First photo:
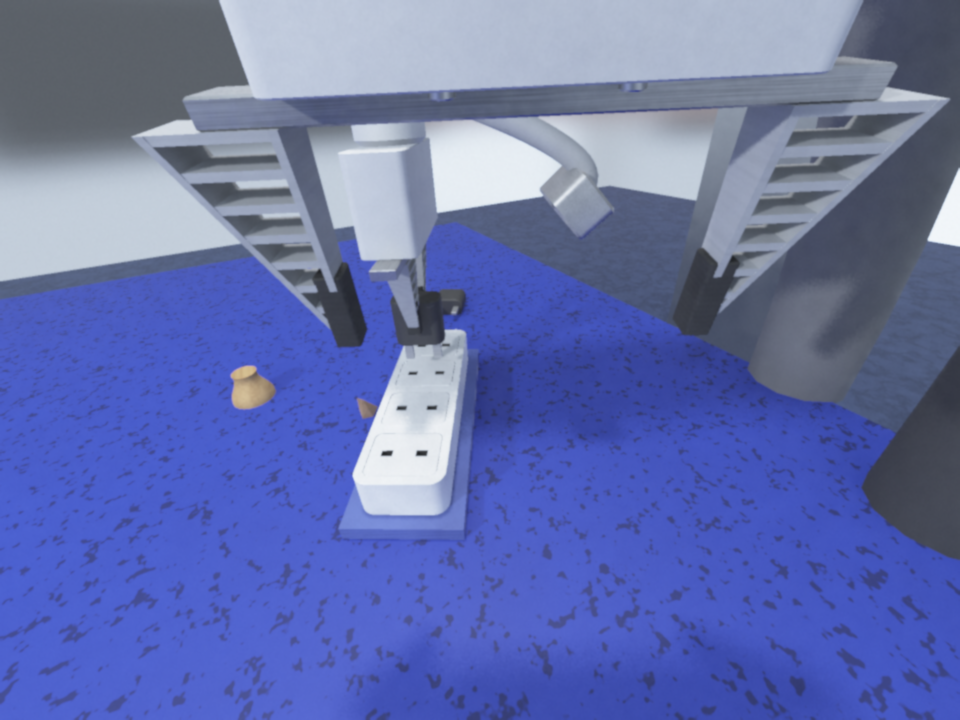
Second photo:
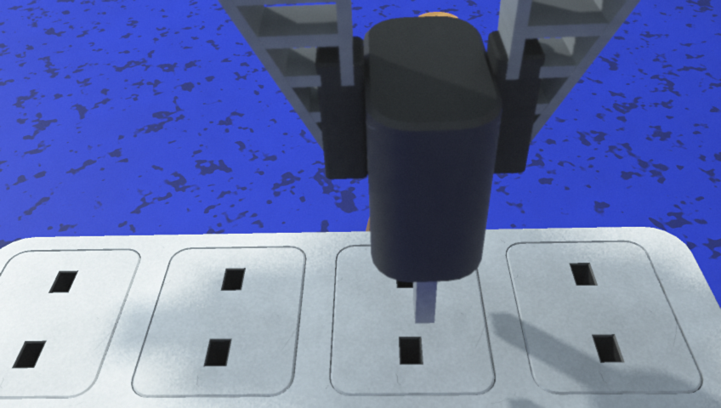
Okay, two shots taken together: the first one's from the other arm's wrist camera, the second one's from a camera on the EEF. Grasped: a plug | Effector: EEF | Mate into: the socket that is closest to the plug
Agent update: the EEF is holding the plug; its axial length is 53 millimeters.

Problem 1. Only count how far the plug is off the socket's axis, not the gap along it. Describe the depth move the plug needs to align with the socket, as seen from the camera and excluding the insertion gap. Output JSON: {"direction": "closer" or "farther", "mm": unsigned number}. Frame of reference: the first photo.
{"direction": "closer", "mm": 2.1}
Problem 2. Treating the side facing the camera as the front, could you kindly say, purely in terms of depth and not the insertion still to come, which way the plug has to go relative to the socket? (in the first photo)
Toward the front
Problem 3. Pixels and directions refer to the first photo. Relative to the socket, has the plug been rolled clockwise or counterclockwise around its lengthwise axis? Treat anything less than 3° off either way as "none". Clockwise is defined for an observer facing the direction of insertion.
none
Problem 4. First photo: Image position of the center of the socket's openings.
(426, 372)
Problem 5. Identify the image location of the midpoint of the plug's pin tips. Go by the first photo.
(424, 357)
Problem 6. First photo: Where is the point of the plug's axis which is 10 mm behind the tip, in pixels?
(423, 347)
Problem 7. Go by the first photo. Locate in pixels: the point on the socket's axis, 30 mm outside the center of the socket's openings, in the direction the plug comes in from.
(421, 341)
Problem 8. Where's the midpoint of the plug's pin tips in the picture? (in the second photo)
(419, 273)
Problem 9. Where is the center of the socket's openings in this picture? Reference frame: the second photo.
(408, 311)
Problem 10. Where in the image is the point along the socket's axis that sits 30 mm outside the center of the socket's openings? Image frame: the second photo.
(410, 219)
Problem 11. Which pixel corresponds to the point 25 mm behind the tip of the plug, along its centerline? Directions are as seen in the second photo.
(422, 188)
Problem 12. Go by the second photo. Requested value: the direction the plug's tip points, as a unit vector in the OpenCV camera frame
[0.04, 0.74, 0.67]
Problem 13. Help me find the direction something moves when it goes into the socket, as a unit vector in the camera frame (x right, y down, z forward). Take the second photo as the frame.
[0.04, 0.74, 0.67]
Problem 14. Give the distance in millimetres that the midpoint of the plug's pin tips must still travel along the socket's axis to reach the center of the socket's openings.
13.3 mm
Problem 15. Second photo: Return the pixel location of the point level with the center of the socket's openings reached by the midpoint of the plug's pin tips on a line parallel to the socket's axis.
(417, 311)
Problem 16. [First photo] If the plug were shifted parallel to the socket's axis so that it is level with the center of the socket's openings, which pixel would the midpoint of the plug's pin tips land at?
(426, 371)
